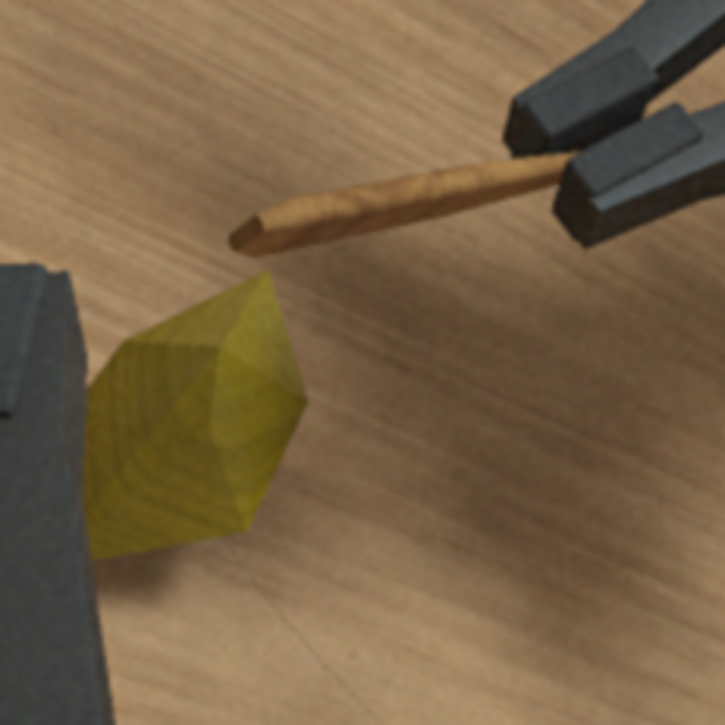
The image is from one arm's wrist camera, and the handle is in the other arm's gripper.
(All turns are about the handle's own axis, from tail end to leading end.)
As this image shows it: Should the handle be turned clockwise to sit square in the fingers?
no
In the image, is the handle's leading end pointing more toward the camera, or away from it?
toward
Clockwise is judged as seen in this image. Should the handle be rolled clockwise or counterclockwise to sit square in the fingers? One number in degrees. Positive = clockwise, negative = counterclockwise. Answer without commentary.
-16
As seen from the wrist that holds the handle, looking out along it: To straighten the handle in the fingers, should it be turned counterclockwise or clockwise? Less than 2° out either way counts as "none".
clockwise
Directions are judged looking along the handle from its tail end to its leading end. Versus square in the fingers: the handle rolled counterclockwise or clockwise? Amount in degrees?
counterclockwise, 16°
